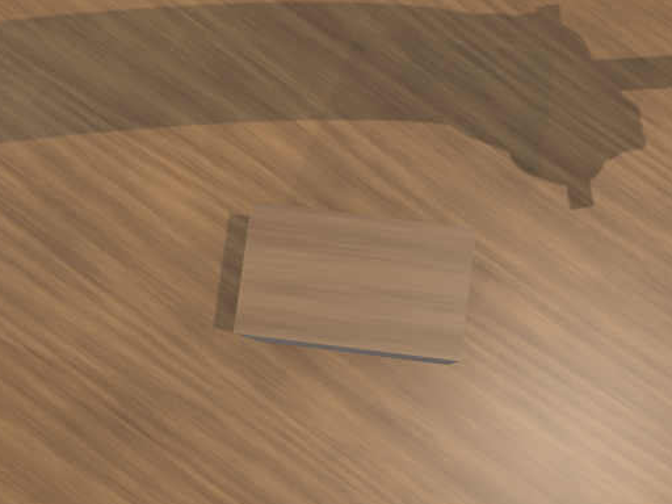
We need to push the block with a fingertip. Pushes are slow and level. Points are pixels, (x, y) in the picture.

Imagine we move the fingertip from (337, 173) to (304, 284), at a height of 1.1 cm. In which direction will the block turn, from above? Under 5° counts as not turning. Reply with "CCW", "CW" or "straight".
CCW
